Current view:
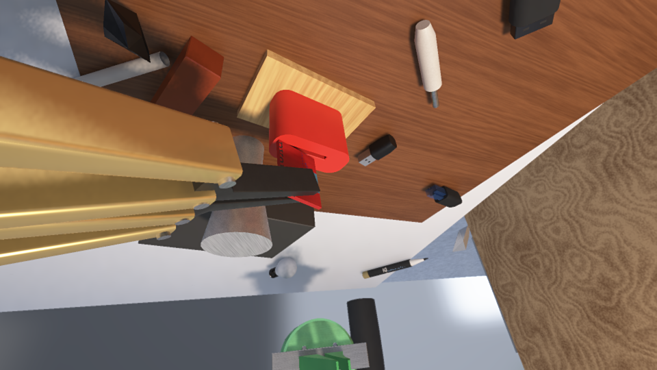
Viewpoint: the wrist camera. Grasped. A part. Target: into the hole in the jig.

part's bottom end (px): (296, 150)
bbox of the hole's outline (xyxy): [284, 144, 327, 159]
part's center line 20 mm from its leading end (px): (299, 180)
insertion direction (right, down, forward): [-0.10, -0.84, 0.53]
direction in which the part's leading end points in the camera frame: [-0.14, -0.79, 0.59]
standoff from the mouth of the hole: 1 mm
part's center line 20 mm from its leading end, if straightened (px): (297, 182)
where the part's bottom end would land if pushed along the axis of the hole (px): (296, 149)

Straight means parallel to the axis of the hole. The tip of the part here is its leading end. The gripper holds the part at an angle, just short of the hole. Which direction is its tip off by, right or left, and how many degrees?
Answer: Left, 2 degrees

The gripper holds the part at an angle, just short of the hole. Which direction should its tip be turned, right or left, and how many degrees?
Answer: Right, 2 degrees

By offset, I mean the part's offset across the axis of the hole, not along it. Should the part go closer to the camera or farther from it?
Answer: Farther

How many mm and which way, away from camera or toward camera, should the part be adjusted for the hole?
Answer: 3 mm away from the camera.

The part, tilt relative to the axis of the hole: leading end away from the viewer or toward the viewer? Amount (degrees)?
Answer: away, 5°

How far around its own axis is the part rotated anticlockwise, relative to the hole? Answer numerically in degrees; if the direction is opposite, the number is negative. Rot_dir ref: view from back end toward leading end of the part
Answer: -13
